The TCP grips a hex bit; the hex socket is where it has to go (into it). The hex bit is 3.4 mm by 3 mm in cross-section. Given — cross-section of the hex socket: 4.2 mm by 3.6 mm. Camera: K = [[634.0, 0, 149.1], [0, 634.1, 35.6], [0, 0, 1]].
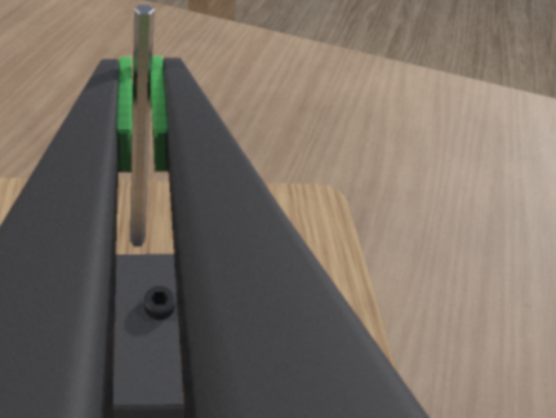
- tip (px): (137, 241)
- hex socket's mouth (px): (159, 298)
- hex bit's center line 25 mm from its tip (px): (139, 159)
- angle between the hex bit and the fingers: 82 degrees
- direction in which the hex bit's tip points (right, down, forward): [-0.03, 0.82, 0.57]
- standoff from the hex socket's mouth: 18 mm
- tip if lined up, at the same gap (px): (159, 246)
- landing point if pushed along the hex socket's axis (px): (139, 293)

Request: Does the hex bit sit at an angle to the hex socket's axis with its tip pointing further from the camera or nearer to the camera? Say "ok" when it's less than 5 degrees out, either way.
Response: ok

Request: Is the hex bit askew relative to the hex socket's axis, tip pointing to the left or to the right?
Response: left

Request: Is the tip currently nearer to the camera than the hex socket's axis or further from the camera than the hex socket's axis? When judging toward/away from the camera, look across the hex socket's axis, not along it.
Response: further

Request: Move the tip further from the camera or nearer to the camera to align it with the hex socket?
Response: nearer

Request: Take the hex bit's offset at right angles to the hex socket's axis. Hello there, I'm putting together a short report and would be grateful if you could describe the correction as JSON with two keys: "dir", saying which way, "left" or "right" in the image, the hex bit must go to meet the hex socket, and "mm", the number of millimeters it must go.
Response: {"dir": "right", "mm": 5}

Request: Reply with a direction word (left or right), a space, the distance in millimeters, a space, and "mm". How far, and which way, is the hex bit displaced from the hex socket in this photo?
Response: left 5 mm
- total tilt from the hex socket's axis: 3 degrees
